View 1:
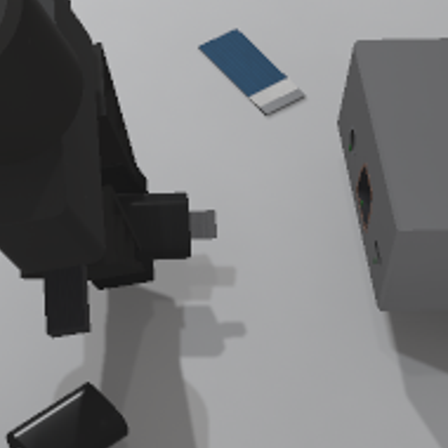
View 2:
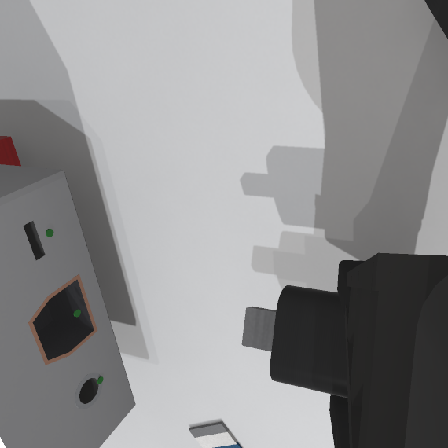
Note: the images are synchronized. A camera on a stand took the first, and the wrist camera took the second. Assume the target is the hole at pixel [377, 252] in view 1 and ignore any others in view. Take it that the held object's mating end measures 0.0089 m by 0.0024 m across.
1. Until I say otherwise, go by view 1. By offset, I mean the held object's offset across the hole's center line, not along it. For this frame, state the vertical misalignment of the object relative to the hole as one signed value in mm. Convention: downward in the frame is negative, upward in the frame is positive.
+10.4 mm
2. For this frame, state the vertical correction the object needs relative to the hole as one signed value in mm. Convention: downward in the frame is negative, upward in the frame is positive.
-10.4 mm
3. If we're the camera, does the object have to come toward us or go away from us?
toward us
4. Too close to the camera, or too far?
Too far.
